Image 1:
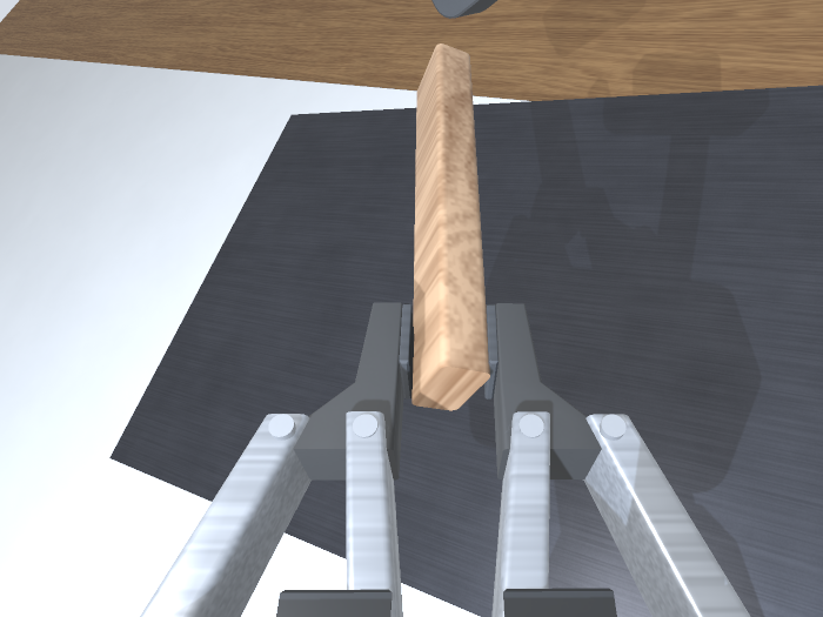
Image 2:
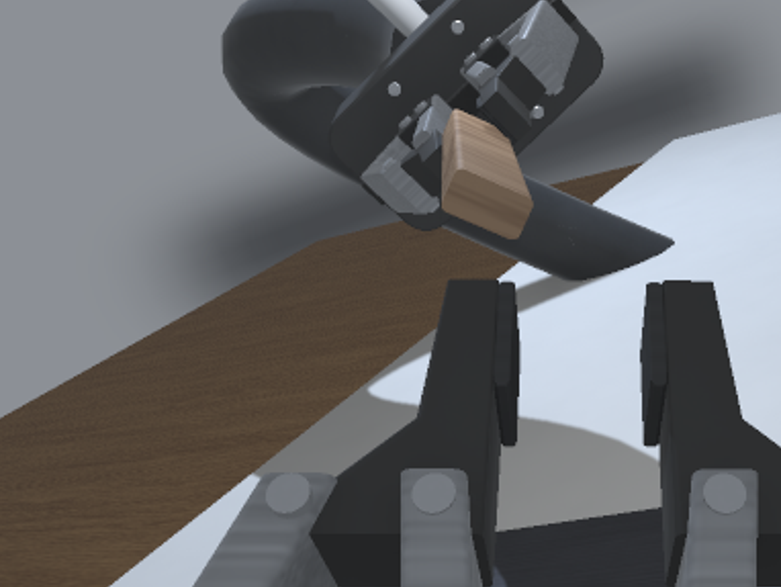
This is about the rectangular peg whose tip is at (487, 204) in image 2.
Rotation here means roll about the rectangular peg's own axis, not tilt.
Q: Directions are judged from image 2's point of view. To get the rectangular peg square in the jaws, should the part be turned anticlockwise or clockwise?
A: Clockwise
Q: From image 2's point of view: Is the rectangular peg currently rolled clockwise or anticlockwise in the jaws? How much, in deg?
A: Anticlockwise, 21.9°
